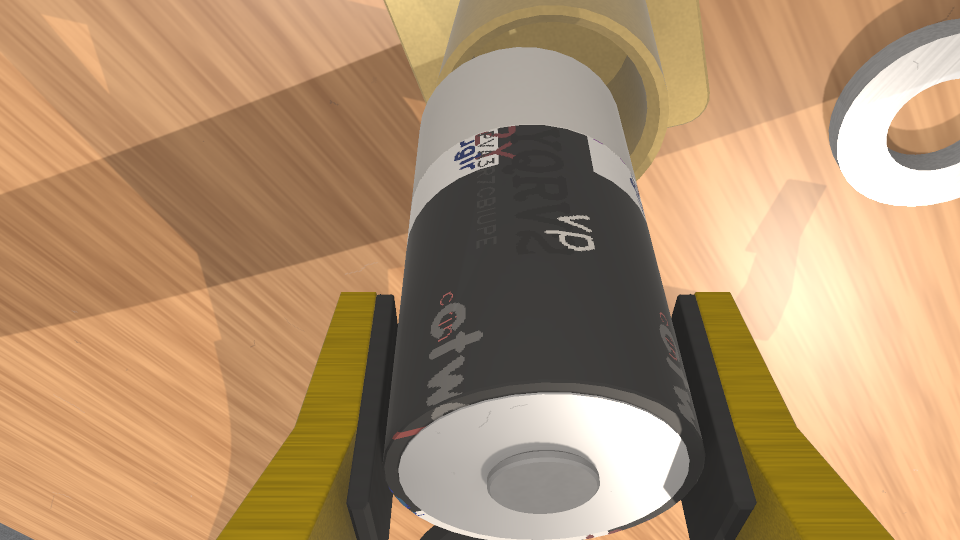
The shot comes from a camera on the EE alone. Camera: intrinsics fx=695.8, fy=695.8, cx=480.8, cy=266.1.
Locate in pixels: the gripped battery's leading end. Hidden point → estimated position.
[519, 138]

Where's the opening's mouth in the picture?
[548, 122]

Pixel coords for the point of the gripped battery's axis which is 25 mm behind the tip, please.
[526, 241]

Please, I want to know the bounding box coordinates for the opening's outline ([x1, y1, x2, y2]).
[451, 27, 648, 200]

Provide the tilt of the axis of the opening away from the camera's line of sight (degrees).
30

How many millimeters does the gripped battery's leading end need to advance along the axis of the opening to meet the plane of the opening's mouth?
11.3 mm

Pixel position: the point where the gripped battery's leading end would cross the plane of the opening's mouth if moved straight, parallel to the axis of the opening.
[522, 105]

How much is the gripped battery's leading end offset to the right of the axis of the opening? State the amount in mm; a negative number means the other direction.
-4.8

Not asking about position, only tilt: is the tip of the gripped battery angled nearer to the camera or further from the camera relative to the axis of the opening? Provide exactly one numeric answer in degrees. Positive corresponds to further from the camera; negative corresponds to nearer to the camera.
-3

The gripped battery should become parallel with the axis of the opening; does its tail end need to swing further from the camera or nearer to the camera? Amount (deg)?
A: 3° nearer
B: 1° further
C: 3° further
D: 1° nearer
A

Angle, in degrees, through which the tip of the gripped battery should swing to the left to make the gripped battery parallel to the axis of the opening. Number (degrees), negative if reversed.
-5

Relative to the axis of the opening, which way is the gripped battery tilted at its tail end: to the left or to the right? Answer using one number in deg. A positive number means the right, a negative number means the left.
5

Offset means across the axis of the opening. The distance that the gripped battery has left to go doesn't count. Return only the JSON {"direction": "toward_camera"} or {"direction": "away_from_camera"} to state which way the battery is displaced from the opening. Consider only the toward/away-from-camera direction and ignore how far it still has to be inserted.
{"direction": "toward_camera"}

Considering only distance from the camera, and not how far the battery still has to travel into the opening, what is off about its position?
It is too close to the camera
